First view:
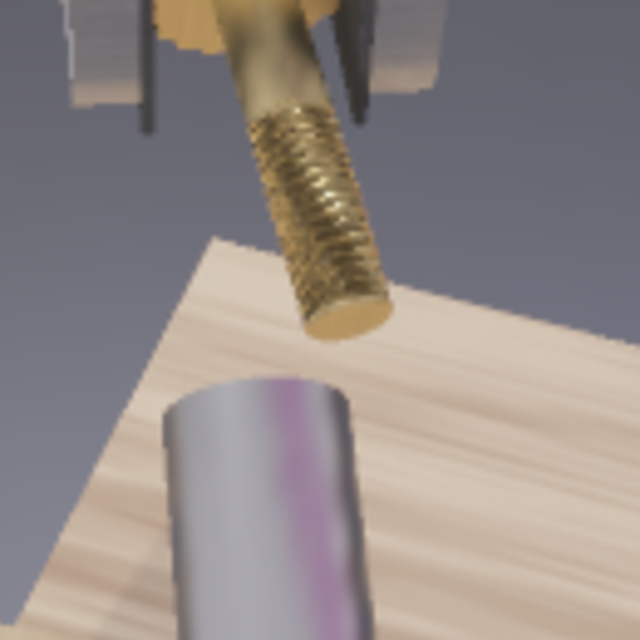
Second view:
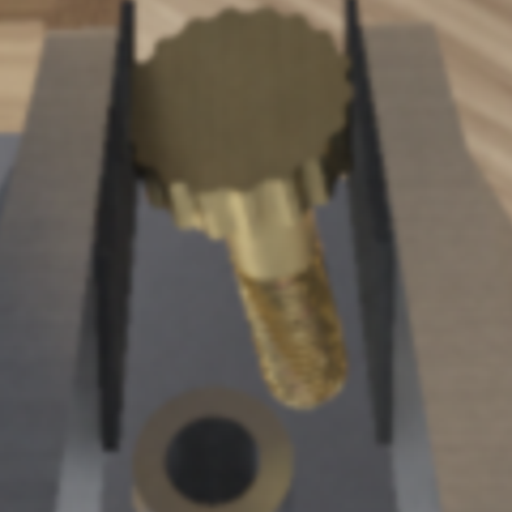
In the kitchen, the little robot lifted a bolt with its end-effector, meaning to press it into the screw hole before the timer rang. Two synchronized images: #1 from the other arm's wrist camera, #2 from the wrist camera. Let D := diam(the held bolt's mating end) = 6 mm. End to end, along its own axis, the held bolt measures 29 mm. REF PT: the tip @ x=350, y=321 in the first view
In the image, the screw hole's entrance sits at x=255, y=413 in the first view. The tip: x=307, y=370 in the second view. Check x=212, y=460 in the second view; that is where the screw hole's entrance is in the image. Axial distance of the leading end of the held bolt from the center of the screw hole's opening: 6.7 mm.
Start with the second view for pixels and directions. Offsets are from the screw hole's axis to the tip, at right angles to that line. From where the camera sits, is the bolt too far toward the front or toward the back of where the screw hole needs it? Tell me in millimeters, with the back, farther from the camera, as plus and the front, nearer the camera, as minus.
+2.5 mm
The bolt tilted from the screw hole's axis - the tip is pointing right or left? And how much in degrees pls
Right, 9°
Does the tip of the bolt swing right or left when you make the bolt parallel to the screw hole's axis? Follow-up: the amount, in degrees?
Left, 9°
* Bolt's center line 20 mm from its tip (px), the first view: x=271, y=53
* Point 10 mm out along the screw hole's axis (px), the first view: x=241, y=262
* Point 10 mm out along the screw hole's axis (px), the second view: x=209, y=377
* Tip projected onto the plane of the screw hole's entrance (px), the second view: x=306, y=425
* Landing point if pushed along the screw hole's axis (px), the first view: x=362, y=422
